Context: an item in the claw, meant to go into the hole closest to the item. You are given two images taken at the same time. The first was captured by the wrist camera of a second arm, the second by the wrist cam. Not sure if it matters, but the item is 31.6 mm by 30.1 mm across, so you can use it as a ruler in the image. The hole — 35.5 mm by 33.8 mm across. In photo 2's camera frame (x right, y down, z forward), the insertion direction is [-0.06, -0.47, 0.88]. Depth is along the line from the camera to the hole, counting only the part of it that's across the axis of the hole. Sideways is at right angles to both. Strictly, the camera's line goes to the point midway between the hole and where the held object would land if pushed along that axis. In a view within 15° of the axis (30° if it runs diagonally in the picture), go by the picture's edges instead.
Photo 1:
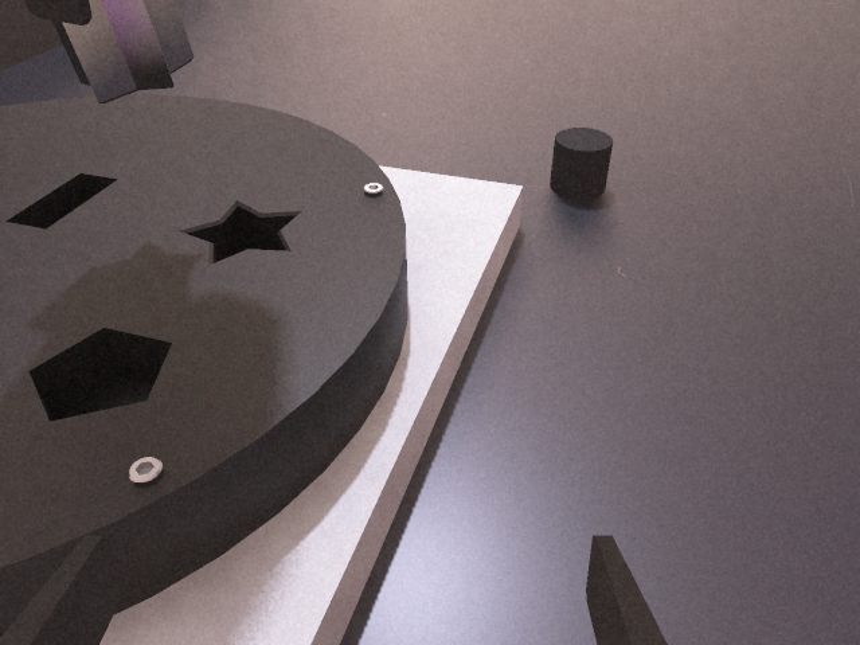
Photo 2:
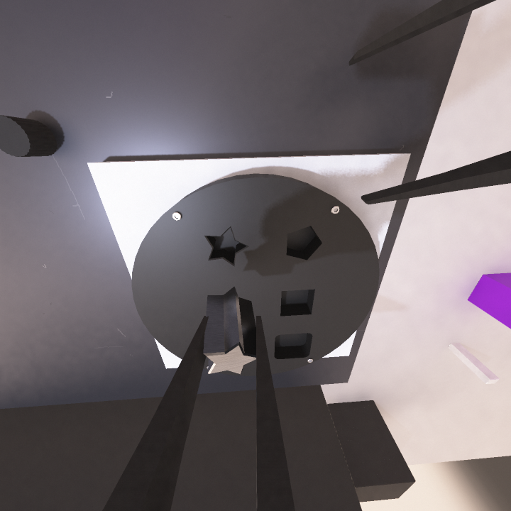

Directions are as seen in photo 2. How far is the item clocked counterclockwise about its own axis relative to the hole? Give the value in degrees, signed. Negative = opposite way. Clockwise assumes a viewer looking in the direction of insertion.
-1

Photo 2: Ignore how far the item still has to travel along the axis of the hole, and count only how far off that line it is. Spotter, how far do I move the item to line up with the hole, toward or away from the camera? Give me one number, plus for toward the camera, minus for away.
+20.6 mm

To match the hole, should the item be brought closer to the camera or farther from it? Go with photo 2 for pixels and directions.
Closer

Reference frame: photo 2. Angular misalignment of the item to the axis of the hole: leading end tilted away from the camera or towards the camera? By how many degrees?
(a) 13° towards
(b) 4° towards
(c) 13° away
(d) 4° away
b

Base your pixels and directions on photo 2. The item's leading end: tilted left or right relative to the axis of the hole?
left

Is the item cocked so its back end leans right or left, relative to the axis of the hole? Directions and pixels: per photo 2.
right
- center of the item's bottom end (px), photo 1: (139, 79)
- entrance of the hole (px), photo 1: (243, 230)
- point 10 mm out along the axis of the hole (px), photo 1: (238, 202)
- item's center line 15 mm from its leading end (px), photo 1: (116, 24)
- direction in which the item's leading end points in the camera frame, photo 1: [0.12, 0.74, 0.66]
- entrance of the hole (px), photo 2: (225, 247)
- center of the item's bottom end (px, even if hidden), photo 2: (228, 302)
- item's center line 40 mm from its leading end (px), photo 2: (230, 356)
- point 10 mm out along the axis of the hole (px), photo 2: (224, 252)
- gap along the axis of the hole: 46.4 mm
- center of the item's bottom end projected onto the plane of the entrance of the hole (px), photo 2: (231, 268)
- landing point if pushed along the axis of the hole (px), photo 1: (177, 225)

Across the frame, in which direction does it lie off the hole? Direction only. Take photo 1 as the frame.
left

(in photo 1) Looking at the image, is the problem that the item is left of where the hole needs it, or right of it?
It's left of it.
